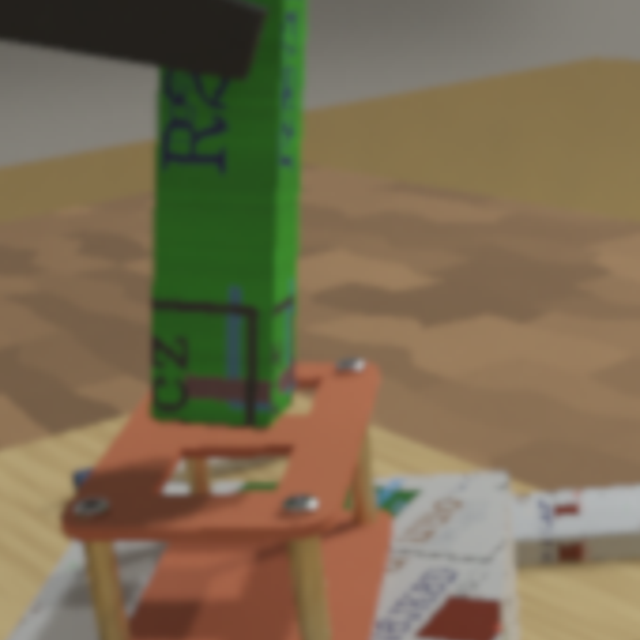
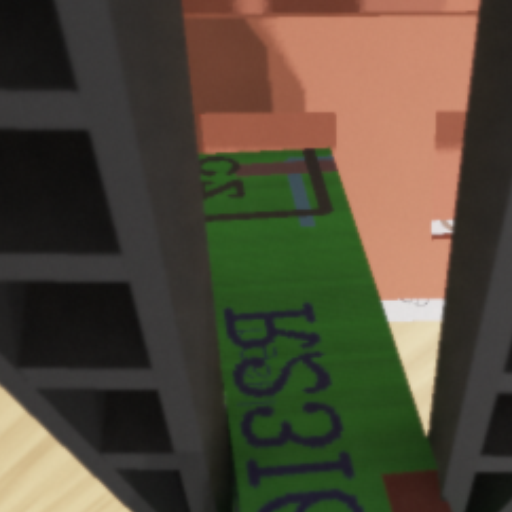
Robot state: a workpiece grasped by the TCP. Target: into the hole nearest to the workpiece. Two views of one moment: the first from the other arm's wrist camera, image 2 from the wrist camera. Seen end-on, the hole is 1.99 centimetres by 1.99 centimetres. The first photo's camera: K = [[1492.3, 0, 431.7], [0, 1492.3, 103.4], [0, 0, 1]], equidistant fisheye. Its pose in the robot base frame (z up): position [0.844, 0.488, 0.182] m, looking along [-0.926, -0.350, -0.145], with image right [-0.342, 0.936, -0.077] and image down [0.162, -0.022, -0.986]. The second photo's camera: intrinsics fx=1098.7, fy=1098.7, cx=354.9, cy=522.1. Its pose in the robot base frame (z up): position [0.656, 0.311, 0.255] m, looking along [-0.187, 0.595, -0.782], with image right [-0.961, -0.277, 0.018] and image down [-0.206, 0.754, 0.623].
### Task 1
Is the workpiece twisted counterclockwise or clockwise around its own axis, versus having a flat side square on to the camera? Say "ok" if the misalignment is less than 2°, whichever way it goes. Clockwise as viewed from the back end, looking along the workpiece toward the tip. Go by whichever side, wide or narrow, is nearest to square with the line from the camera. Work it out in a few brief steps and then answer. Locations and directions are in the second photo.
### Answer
Across its tip, its midline runs from (202, 214) to (323, 207)
Square to the camera, that would run from (204, 223) to (322, 198)
So it's rolled about 10° clockwise
So: clockwise
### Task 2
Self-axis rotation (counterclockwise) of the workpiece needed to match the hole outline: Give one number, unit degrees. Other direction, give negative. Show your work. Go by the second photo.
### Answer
Across its tip, its midline runs from (202, 214) to (323, 207)
Matched to the hole, that would run from (202, 215) to (323, 206)
So it's rolled about 1° clockwise
So: 1
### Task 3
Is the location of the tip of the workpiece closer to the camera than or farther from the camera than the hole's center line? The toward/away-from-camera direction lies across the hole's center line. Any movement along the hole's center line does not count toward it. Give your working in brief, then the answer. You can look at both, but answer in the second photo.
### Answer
The second photo: tip at (263, 210), hole at (271, 179)
The first photo: tip at (223, 415), hole at (225, 468)
Let g be the gap along the axis, d the offset away from the second photo's camera, and s the offset to the right in the second photo
s ≈ -0.6 mm
In the second photo it looks 4.5 mm out along the axis: 0.37 g + 0.93 d = 4.5
In the first photo it looks 8.5 mm out along the axis: 0.93 g - 0.14 d + 0.34 s = 8.5
Solving: g = 9.5 mm, d = 1.1 mm
So: farther
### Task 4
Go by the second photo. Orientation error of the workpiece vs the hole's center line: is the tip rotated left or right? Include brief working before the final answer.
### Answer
Tip at (263, 210)
50 mm back along its center line: (311, 428)
If it were straight, that would be at (241, 394)
The difference has a component of 73.7 px right
At about 9.01 px/mm, that's 73.7 / 9.01 = 8.2 mm
Its back end leans asin(8.2 / 50) = 9° that way, so its tip points left
So: left
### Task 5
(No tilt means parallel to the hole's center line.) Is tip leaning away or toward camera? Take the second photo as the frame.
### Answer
toward
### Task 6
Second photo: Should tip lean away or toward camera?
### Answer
away
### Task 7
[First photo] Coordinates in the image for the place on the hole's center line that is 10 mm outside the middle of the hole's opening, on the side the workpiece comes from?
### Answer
(218, 410)
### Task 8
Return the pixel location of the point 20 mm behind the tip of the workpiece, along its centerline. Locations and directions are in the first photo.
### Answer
(226, 291)
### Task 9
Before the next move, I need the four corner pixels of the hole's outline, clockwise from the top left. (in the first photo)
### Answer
(180, 447), (295, 444), (276, 491), (152, 493)
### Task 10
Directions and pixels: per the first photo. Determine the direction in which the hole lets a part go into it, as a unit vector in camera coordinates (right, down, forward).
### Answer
[0.08, 0.99, 0.14]
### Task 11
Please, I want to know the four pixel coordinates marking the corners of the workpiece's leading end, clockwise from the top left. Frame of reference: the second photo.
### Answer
(198, 156), (323, 150), (322, 260), (206, 267)
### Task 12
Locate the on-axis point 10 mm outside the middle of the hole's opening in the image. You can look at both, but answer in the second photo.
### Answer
(268, 206)
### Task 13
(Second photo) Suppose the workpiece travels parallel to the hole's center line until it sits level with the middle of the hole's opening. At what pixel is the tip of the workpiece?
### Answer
(266, 185)
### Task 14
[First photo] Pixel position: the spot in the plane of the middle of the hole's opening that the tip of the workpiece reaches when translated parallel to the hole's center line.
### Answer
(230, 470)
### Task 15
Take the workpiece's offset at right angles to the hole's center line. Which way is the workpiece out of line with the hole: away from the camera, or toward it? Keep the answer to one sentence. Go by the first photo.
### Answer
It is out of line toward the camera.
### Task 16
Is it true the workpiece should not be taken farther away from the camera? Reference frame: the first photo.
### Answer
No
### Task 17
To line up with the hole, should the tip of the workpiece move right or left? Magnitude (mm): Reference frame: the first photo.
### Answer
0.7 mm left
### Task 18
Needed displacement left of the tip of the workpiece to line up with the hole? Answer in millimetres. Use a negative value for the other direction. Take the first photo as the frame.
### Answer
0.7
